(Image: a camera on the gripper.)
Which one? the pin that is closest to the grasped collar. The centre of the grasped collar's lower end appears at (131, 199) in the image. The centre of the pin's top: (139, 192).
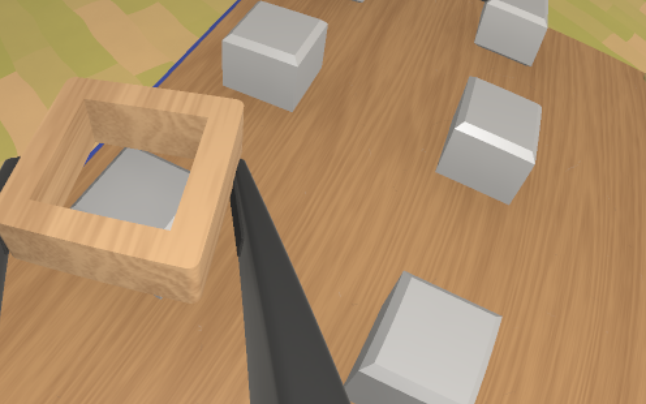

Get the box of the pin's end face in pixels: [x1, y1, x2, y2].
[75, 145, 202, 247]
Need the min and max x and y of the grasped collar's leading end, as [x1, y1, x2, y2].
[8, 118, 243, 306]
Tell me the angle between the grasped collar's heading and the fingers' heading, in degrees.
84.8
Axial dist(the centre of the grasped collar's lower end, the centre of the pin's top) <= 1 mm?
Yes
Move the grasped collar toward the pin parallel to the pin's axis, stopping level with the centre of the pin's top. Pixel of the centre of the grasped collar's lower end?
(131, 200)
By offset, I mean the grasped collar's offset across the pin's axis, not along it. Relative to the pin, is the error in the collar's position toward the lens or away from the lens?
Toward the lens
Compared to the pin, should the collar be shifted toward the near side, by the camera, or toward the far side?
Toward the far side, 1.6 mm.
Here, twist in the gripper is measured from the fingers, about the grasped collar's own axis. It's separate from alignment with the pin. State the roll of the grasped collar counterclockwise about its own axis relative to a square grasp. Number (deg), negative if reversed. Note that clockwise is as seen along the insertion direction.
-17.8
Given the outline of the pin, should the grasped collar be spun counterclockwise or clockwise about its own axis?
Clockwise
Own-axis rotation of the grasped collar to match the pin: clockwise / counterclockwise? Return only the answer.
Clockwise
